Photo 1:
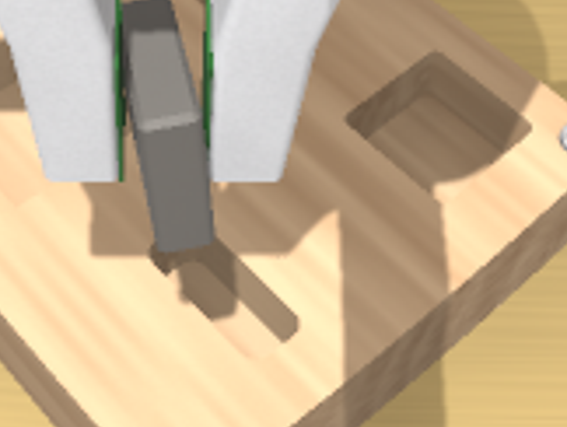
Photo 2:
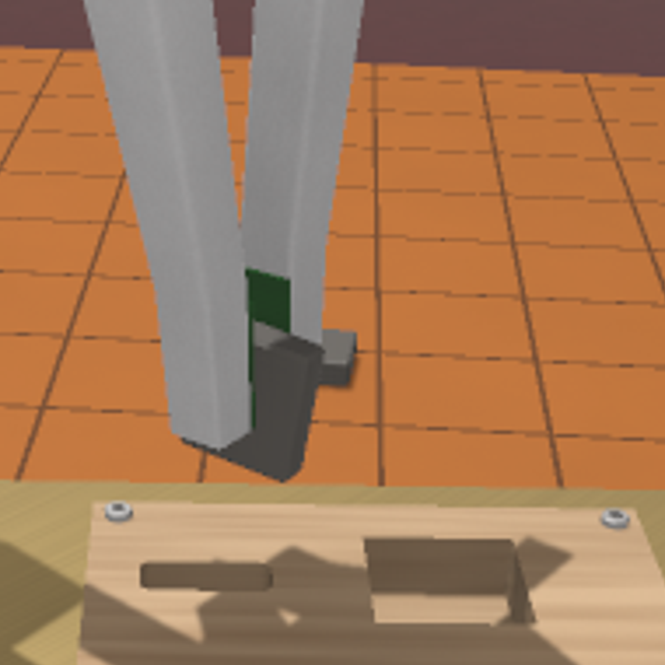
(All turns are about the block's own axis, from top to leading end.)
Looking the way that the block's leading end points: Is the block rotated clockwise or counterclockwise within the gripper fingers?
Counterclockwise
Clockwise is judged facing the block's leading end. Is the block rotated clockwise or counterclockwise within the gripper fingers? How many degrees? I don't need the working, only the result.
10 degrees clockwise
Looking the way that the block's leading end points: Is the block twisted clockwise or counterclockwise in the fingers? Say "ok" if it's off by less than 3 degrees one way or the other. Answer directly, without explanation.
Counterclockwise
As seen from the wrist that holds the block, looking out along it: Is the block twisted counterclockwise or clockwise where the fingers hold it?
Counterclockwise
